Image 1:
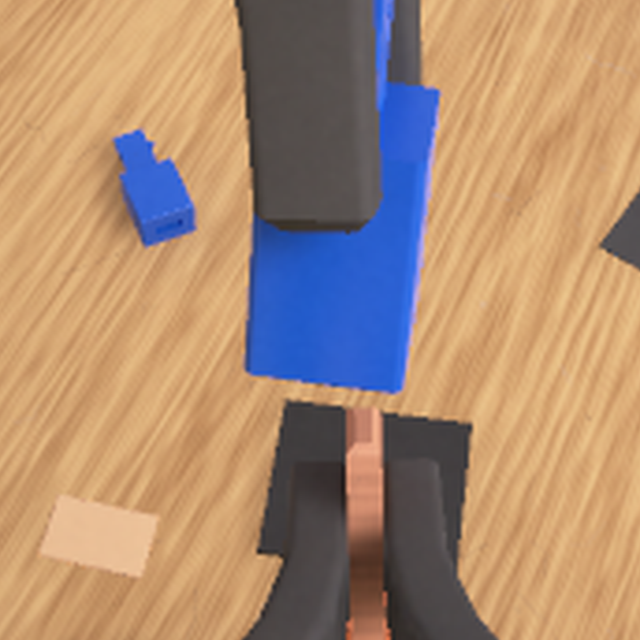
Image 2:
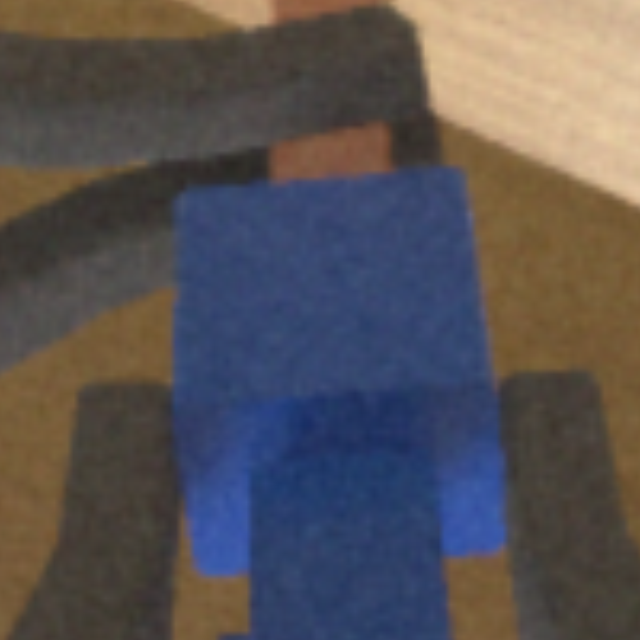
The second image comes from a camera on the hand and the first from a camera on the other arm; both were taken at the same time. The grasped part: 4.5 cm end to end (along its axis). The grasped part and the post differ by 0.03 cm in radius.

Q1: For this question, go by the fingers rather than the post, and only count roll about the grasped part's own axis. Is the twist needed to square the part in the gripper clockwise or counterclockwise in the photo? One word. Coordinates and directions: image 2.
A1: clockwise
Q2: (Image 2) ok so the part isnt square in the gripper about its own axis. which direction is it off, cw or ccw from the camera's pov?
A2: ccw
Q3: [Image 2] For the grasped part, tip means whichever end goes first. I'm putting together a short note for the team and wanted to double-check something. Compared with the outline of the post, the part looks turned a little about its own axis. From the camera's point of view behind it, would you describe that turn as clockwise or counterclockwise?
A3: Clockwise
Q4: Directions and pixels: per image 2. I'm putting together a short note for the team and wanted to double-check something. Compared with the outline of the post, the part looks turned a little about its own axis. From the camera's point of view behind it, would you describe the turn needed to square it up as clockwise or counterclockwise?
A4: Counterclockwise
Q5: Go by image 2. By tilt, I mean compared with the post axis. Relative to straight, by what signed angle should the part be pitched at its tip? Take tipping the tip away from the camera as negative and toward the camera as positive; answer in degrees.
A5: -6°
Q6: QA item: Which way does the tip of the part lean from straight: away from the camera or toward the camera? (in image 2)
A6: The tip leans 6° toward the camera.
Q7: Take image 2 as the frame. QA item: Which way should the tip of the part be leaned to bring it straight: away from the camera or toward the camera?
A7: The tip should be leaned 6° away from the camera.
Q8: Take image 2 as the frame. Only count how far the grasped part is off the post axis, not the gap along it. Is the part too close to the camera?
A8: Yes.
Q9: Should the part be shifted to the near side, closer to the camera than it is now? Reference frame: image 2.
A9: No
